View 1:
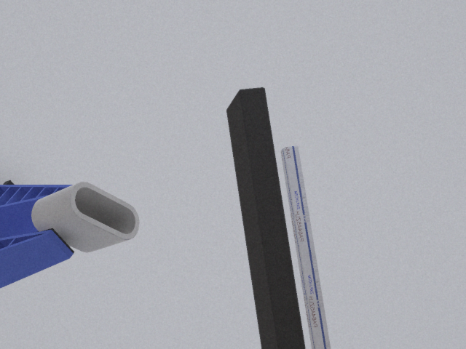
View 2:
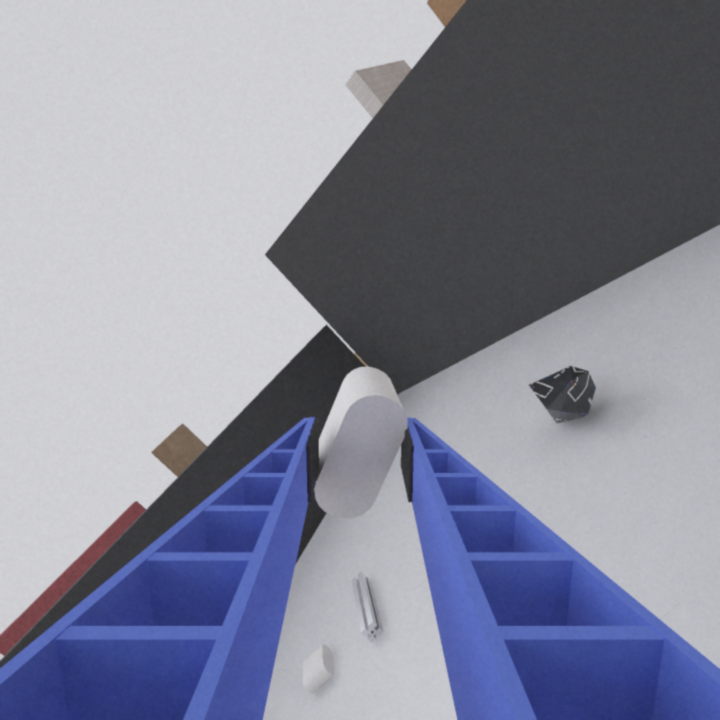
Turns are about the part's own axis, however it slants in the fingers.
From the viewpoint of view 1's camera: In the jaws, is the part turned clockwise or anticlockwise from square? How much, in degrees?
anticlockwise, 22°
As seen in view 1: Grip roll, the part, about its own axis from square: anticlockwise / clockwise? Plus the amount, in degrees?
anticlockwise, 22°
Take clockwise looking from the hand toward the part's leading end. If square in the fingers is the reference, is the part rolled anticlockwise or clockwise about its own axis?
clockwise
